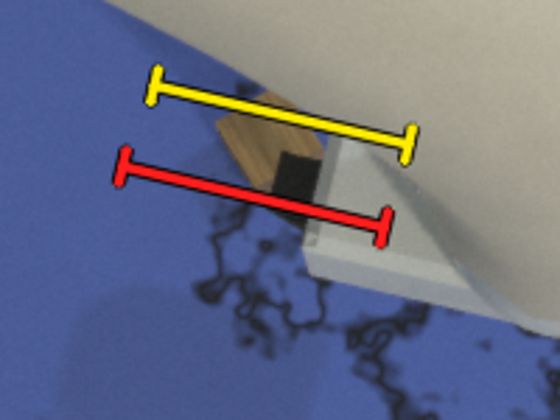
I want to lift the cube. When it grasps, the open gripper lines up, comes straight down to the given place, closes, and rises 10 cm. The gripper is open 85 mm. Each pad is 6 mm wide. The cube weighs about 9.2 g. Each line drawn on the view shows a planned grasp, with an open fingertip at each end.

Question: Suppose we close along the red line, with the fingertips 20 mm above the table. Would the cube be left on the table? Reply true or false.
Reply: true
